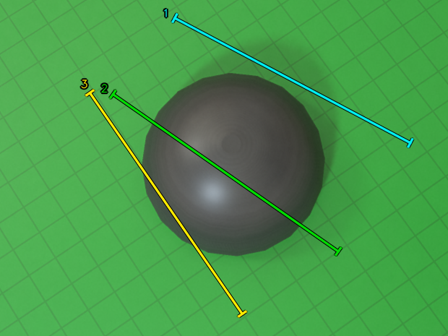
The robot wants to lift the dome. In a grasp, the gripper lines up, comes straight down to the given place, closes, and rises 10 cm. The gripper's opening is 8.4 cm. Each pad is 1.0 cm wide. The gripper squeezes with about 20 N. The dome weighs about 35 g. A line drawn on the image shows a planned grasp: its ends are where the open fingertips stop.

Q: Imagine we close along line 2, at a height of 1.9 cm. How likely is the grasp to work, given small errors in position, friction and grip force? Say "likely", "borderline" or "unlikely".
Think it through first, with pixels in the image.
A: Open fingertips: (112, 94) and (338, 251)
Way in: clear.
The fingers overlap it by 1.1 cm from their tips.
They meet a corner or a slope.
That's too steep for friction to hold.
Answer: unlikely
